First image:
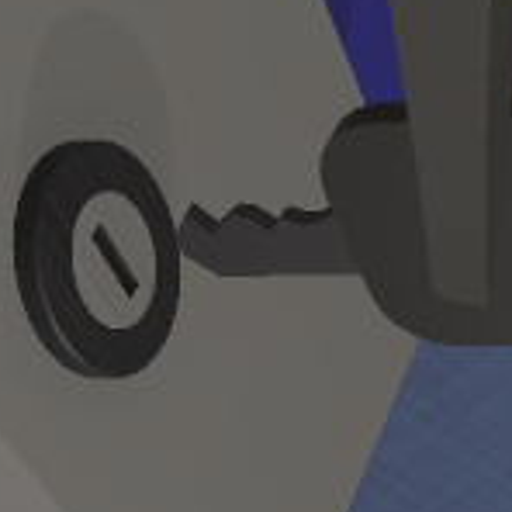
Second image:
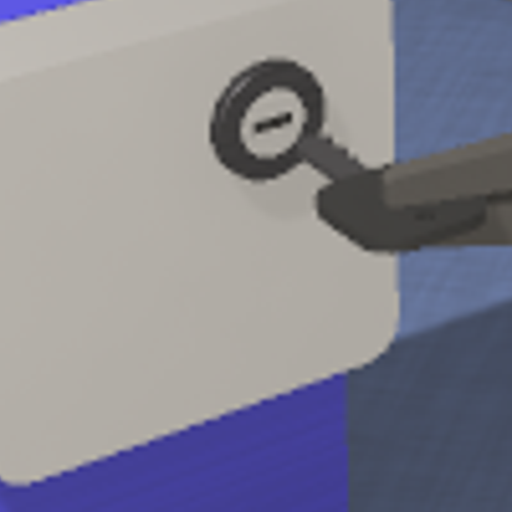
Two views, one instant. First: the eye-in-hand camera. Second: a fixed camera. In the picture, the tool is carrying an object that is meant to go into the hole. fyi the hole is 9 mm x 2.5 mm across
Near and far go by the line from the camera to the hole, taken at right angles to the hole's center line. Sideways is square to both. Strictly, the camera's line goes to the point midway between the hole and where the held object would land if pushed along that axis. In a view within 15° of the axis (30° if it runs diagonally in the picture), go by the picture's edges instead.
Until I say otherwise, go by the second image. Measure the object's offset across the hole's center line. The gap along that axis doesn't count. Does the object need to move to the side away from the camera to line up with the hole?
No
